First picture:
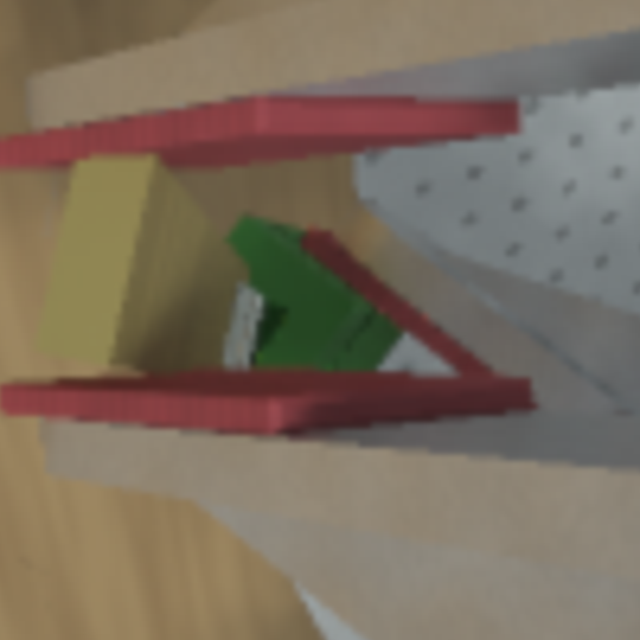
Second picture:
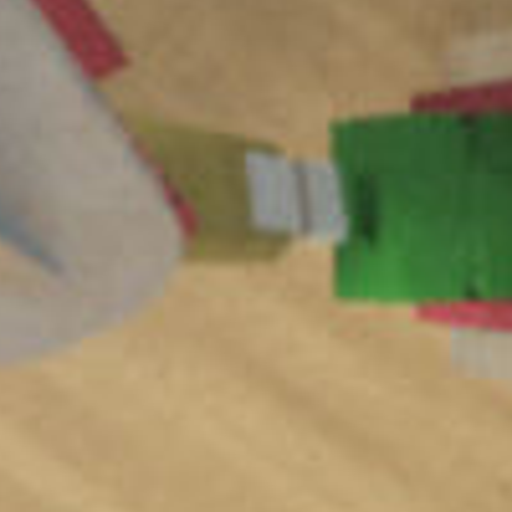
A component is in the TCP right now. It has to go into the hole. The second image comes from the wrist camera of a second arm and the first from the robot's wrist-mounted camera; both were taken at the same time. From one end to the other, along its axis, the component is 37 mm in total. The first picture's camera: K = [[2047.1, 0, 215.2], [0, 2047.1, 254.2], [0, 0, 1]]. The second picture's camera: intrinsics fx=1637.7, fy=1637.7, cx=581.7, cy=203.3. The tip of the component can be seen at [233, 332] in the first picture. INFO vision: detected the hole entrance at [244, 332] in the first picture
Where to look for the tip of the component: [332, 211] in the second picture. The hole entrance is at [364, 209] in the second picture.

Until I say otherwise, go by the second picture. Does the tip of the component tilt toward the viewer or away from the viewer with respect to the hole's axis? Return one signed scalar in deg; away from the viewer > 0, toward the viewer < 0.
0

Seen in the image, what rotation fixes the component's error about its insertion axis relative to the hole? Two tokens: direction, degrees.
clockwise 28

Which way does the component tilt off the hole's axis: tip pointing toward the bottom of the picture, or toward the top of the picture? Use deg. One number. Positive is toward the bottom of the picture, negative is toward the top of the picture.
8

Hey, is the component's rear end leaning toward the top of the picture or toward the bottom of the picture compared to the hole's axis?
up
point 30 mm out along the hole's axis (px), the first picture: [105, 320]
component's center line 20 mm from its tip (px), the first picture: [166, 293]
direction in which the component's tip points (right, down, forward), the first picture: [0.24, 0.17, 0.96]
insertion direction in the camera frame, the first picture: [0.32, 0.06, 0.94]
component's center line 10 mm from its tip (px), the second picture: [213, 196]
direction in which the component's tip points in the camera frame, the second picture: [0.82, 0.11, 0.57]
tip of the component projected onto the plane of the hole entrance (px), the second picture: [364, 210]
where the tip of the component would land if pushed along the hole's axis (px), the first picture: [244, 332]

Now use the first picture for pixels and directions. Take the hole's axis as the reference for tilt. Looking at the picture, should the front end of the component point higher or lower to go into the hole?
higher

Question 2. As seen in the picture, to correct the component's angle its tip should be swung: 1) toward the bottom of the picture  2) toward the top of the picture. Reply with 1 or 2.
2
